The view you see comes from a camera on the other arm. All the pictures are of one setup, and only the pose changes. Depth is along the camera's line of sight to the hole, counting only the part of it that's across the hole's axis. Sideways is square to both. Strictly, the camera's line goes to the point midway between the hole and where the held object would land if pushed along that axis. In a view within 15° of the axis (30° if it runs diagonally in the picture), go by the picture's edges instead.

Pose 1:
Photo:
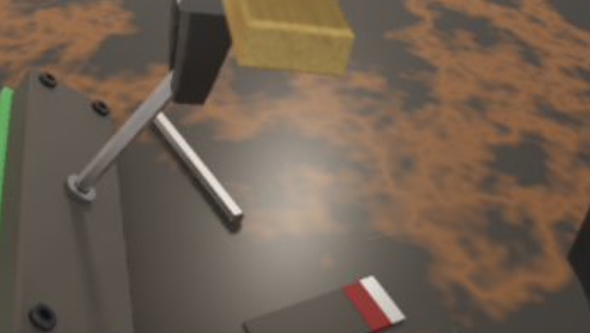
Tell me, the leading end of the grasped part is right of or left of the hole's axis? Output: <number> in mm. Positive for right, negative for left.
0
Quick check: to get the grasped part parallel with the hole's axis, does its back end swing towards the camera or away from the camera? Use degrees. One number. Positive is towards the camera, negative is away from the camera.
-6
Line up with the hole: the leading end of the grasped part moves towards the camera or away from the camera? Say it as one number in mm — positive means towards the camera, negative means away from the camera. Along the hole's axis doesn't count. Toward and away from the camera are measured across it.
-2
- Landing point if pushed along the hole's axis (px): (78, 189)

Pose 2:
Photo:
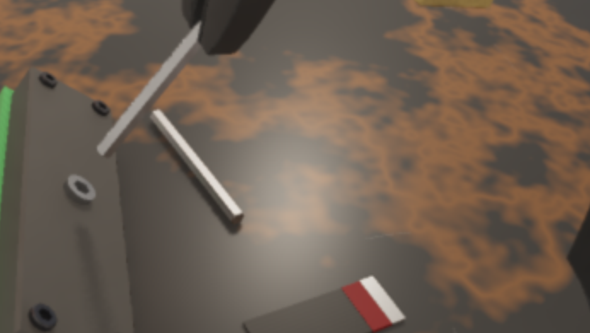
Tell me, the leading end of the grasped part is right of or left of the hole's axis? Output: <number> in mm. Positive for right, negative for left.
-1
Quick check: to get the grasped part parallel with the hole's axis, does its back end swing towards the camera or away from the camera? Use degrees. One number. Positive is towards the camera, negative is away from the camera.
0
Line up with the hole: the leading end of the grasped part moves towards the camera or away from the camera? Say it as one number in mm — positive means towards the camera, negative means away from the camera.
0
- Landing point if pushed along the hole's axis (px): (78, 183)

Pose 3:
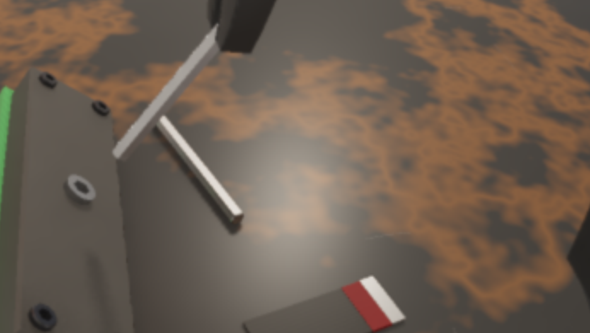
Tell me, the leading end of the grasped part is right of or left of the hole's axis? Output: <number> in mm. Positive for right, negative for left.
2
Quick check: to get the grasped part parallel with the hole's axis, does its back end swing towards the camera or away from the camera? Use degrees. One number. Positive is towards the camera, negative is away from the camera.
0
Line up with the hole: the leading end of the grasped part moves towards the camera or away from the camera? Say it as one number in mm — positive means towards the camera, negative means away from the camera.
-3
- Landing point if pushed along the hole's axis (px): (84, 196)

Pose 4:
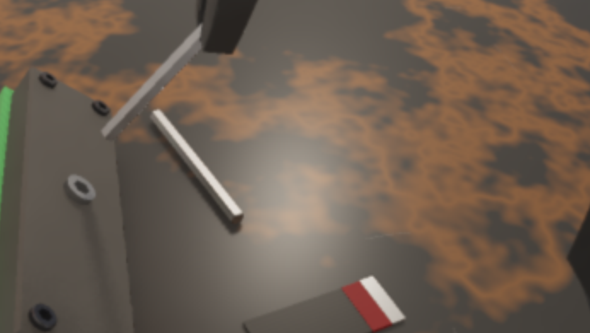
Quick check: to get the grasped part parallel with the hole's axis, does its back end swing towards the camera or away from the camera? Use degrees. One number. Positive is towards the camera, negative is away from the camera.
-7
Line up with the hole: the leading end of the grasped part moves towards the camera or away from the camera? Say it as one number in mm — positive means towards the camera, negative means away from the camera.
9
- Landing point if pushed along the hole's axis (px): (83, 166)

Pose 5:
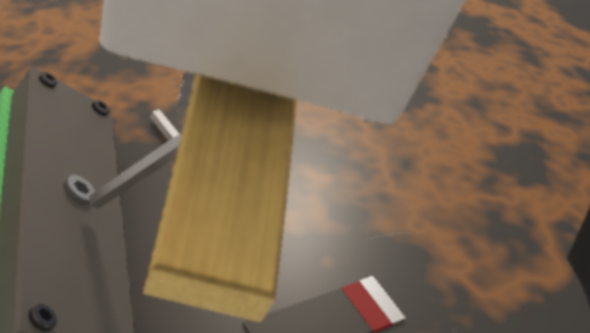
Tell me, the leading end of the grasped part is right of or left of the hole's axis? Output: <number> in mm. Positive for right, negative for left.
5
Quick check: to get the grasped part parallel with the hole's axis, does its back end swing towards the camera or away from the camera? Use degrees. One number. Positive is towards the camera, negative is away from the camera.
-19
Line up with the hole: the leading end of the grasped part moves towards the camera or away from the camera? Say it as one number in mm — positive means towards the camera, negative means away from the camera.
-5
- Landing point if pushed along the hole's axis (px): (89, 208)

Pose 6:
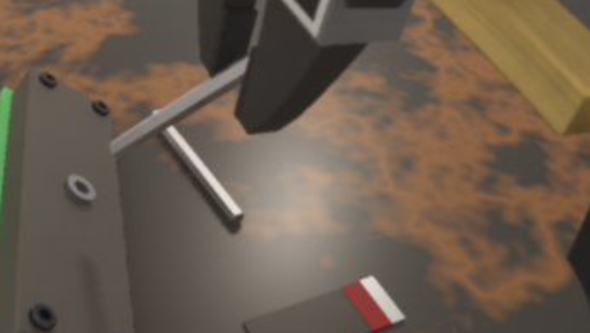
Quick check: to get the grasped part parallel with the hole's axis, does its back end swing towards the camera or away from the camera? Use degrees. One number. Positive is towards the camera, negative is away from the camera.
-25
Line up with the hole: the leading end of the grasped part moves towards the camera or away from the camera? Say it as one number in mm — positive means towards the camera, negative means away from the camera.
-4
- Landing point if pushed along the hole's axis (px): (79, 194)

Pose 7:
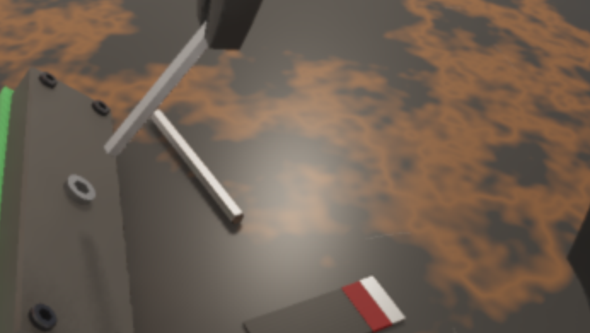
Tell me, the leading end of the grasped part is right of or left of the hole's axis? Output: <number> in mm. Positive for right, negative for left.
0
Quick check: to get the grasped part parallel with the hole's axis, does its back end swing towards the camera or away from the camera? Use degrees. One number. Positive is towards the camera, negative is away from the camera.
0
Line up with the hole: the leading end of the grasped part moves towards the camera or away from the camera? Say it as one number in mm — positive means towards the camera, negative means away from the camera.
0
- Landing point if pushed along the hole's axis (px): (81, 187)

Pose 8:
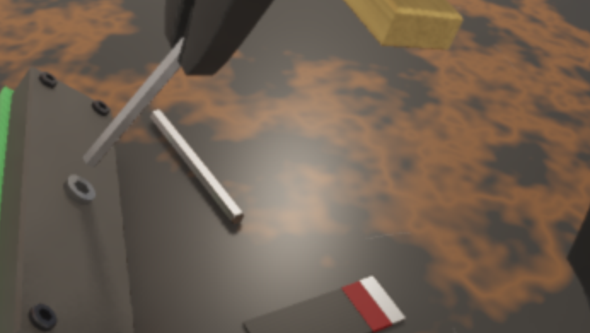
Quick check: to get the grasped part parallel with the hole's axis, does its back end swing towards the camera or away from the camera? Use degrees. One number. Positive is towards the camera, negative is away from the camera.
-3
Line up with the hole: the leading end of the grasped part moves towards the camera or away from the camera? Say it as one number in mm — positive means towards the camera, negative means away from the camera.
7
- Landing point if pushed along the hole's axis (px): (83, 169)
